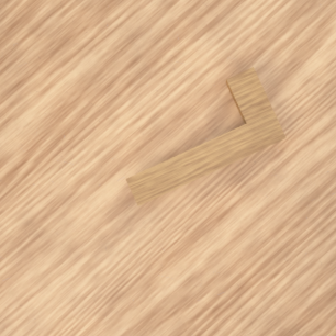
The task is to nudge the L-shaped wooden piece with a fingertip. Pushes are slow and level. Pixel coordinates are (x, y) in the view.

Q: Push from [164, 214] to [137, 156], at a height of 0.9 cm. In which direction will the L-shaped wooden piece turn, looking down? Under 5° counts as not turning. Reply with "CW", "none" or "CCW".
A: CW
